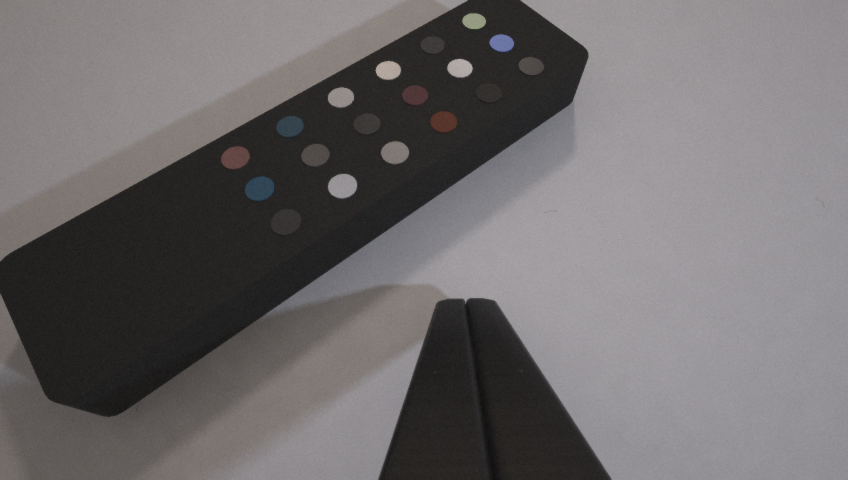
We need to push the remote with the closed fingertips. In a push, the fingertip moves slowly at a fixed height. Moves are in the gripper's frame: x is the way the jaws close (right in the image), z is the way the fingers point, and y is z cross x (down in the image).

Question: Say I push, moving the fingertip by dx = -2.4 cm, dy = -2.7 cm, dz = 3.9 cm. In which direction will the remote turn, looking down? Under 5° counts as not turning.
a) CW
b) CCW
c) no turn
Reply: b

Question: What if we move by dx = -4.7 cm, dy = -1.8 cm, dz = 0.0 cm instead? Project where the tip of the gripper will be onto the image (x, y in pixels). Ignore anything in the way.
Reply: [254, 241]

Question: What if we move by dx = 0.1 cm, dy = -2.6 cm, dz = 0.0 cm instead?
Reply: [472, 204]

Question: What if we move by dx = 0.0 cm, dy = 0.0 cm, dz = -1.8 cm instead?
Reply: [472, 357]
